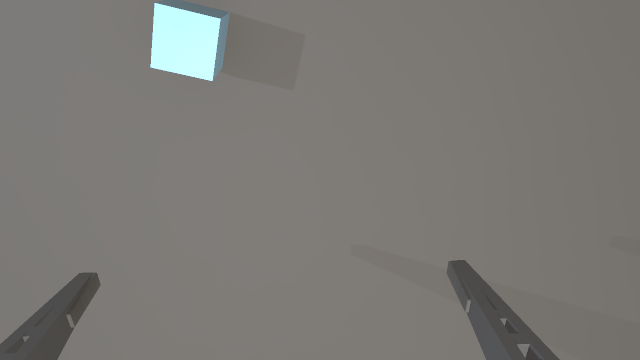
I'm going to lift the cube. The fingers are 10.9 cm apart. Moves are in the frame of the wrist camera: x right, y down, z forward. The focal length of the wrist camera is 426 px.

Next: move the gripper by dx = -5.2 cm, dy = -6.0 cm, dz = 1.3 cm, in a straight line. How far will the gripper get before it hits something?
All the way
